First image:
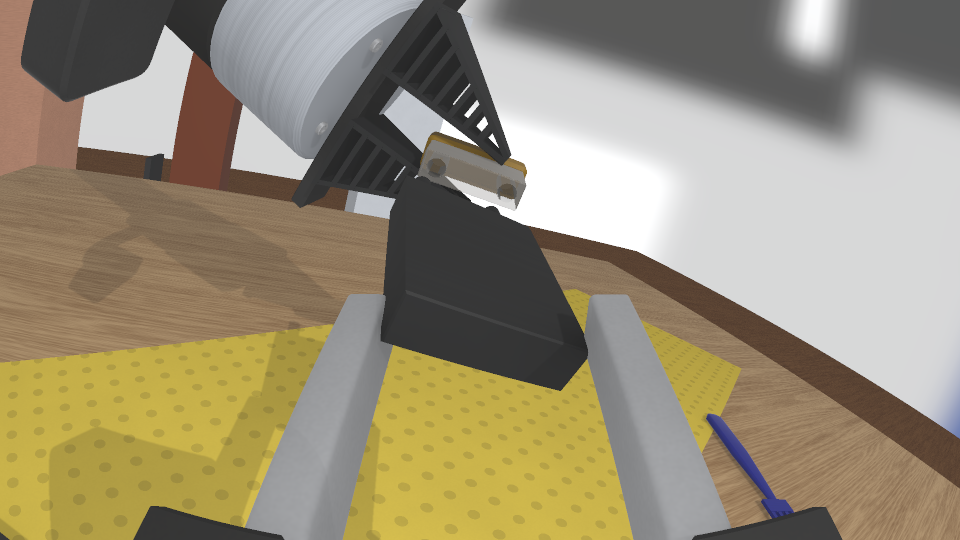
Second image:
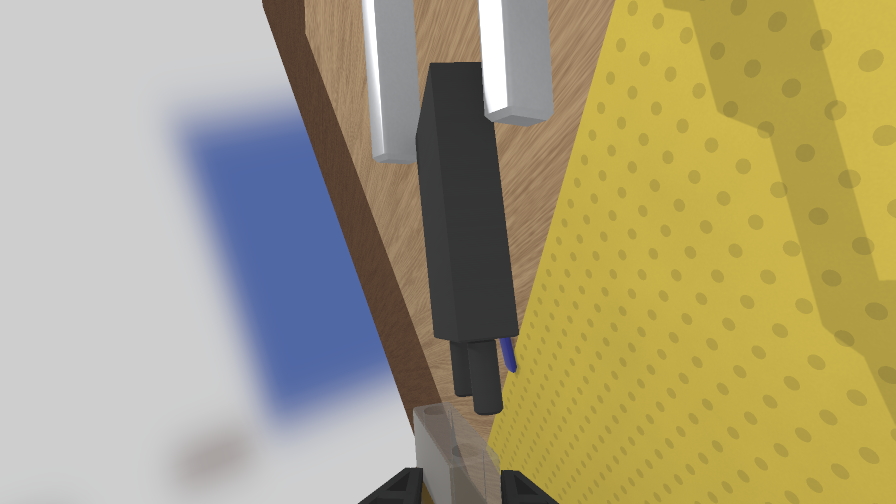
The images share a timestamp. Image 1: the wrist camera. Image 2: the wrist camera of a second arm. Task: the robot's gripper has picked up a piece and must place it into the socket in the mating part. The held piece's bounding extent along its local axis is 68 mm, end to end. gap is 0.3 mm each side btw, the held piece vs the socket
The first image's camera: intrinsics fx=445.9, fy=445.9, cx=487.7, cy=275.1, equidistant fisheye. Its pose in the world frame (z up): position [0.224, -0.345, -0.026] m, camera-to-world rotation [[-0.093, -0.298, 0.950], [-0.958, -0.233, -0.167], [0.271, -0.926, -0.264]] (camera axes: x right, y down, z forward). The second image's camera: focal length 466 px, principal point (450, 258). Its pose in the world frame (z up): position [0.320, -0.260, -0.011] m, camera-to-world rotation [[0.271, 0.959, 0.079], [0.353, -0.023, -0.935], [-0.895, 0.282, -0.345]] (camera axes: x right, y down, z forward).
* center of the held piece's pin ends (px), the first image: (456, 199)
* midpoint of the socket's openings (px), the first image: (471, 180)
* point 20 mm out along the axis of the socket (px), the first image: (469, 201)
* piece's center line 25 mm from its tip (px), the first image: (465, 236)
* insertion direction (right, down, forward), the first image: [0.00, -0.48, 0.88]
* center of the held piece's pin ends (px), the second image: (476, 402)
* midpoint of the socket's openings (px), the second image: (449, 428)
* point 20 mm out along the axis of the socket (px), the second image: (443, 337)
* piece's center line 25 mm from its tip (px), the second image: (464, 288)
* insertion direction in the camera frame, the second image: [0.06, 1.00, 0.04]
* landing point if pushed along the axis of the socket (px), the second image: (478, 428)
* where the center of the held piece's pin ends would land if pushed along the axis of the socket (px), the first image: (457, 193)
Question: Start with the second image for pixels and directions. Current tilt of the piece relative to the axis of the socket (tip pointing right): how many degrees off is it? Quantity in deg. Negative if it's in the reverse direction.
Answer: 2
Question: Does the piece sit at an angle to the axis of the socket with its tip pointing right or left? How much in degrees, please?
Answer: 2 deg right
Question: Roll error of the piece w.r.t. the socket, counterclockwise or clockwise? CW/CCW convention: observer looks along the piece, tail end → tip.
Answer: clockwise
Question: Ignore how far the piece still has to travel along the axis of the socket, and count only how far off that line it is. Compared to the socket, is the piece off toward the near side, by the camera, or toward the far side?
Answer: Toward the near side, 1.0 mm.
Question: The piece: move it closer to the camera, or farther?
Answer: Farther
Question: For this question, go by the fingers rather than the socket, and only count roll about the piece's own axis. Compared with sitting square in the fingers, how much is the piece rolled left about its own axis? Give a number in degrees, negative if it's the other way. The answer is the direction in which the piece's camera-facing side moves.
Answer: 28
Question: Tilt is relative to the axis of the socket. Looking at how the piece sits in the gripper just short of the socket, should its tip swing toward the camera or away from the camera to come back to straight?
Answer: Its tip should swing 10° away from the camera.
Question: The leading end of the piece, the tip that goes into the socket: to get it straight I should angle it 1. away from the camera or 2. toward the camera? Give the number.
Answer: 1
